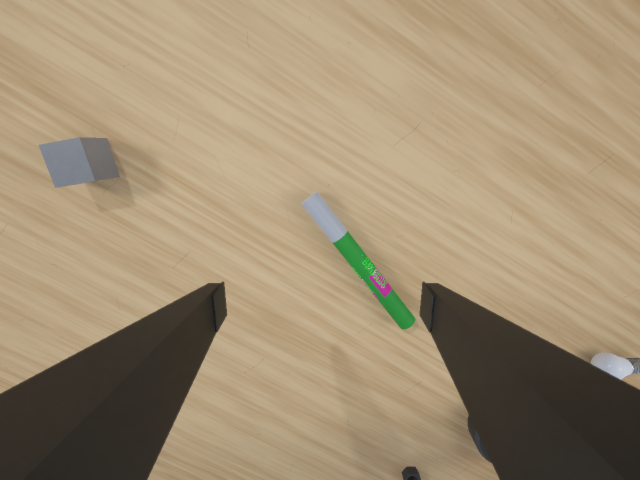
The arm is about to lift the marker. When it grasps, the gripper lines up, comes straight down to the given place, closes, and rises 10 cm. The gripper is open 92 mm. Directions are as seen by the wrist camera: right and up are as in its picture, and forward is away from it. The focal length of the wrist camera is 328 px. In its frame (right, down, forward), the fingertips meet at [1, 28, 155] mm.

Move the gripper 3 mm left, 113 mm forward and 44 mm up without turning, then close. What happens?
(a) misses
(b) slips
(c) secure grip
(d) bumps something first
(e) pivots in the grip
c

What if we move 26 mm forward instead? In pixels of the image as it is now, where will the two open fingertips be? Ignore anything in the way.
[239, 290] and [406, 290]

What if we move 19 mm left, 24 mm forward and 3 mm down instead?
[204, 295] and [373, 295]

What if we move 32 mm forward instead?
[241, 288] and [403, 288]

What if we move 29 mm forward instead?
[240, 289] and [404, 289]
